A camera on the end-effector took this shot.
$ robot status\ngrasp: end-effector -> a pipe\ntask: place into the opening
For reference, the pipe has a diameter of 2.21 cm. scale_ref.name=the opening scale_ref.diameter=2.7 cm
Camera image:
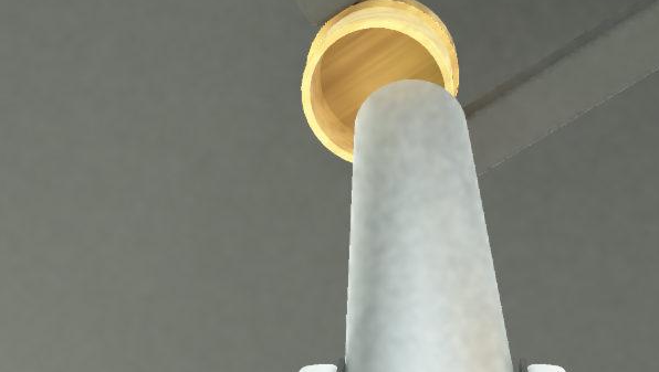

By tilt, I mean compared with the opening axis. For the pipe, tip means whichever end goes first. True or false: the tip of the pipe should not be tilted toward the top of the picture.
True

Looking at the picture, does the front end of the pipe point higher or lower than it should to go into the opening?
higher

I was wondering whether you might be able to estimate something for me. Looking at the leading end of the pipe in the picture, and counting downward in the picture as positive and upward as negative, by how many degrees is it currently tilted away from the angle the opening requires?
-13°

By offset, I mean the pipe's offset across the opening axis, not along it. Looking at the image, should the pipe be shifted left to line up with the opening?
Yes

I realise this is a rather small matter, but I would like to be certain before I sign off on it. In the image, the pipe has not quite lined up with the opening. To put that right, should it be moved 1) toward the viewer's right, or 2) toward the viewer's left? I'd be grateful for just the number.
2

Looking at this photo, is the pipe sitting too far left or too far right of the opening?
It's sitting too far right.

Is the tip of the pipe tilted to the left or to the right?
The tip is tilted to the left.

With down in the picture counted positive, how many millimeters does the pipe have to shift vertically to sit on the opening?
-6 mm

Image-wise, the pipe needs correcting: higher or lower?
Higher

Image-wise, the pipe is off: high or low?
Low
